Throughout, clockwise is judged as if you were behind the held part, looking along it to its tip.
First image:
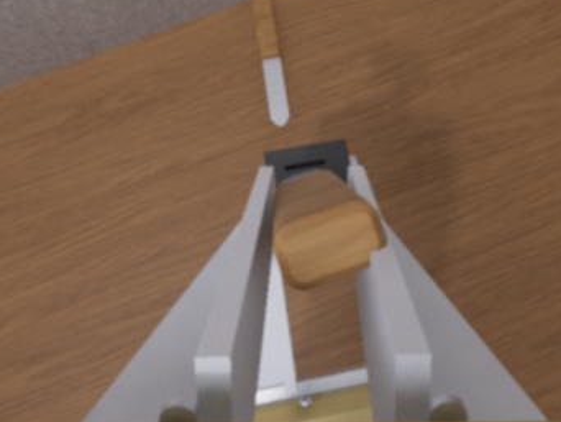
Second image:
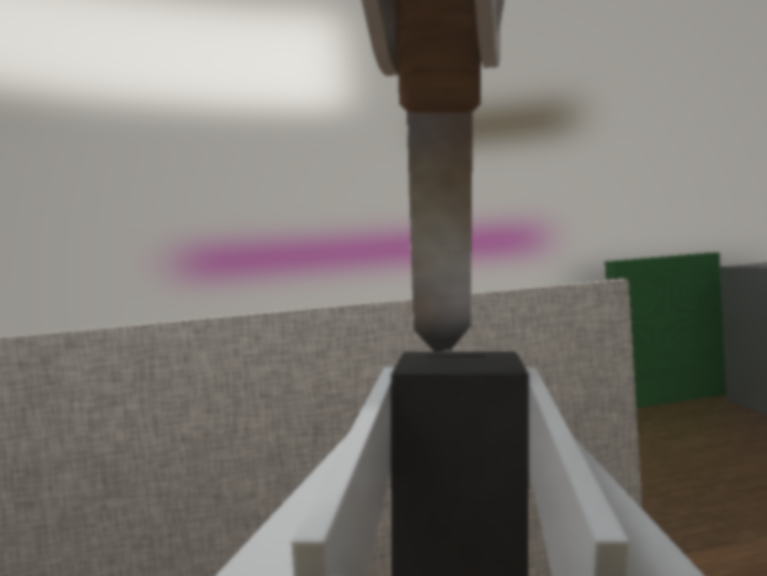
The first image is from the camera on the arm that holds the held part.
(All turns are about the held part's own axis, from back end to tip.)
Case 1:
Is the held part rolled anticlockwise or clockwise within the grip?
anticlockwise
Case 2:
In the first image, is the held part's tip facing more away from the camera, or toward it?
away
